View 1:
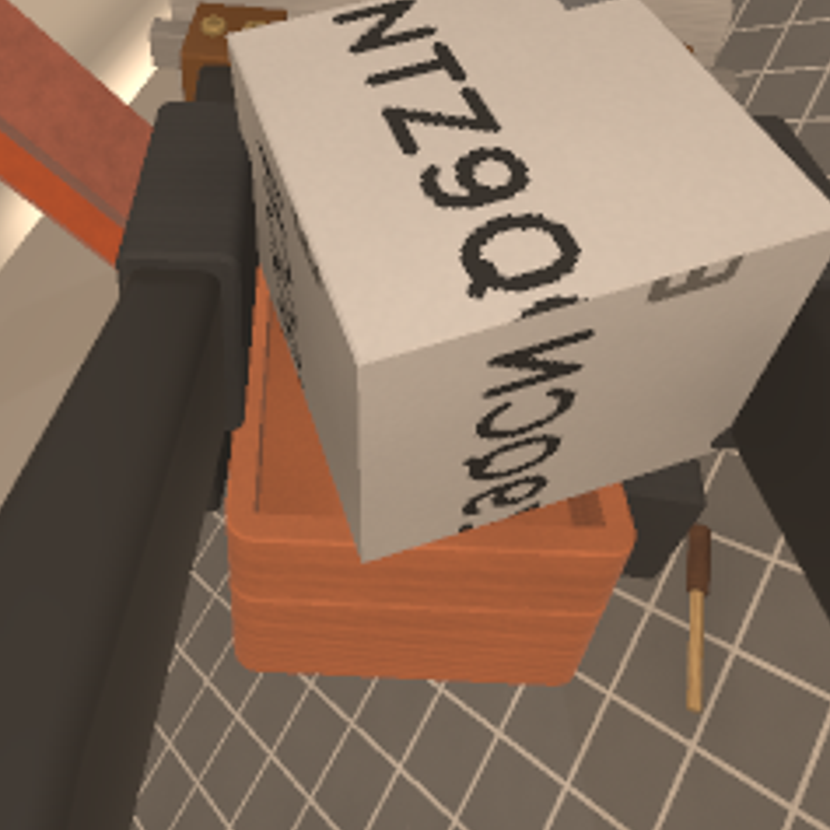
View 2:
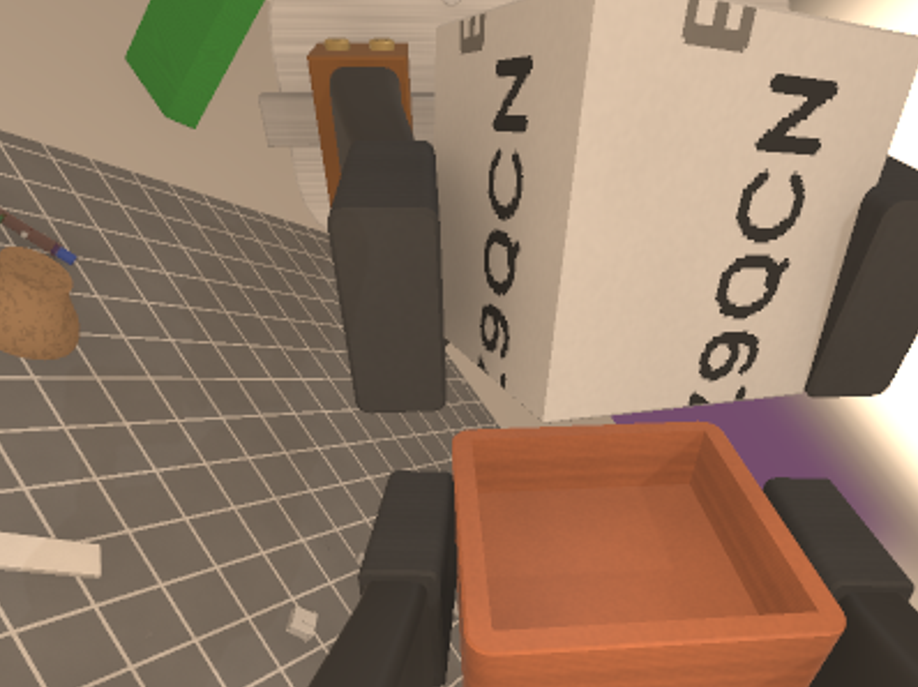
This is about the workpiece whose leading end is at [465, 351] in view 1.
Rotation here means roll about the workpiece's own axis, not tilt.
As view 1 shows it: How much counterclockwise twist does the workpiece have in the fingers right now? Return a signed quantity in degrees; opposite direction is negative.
18

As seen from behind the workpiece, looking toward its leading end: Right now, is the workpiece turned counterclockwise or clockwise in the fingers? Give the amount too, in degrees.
18° counterclockwise
